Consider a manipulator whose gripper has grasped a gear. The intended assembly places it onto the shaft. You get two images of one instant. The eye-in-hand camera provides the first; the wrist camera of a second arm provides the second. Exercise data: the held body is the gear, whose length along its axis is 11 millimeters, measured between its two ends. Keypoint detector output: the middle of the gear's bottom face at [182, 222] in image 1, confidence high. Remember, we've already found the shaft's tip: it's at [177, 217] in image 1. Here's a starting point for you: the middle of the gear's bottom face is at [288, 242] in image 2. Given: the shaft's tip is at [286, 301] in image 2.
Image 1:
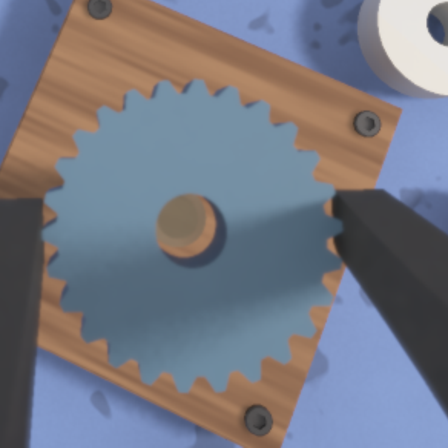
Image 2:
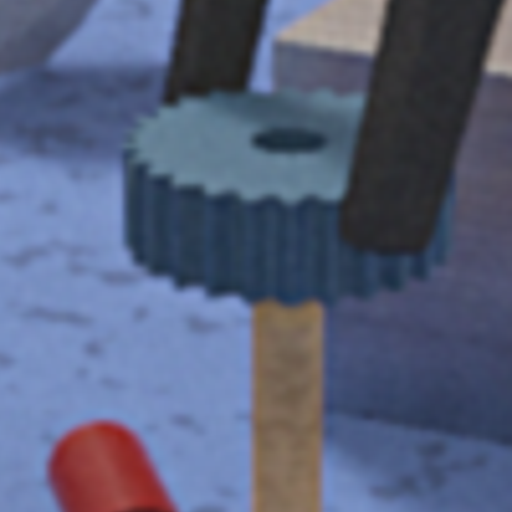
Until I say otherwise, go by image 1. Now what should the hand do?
It's lined up and straight, so push it straight on.

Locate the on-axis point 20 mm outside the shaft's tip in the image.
[192, 230]

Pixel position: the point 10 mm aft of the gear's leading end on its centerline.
[190, 229]

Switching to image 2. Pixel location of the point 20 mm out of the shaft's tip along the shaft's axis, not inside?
[288, 126]

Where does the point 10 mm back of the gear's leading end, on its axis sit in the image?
[289, 153]

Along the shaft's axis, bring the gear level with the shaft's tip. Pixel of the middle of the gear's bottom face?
[288, 301]

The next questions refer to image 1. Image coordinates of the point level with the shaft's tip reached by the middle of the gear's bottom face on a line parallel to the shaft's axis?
[178, 218]
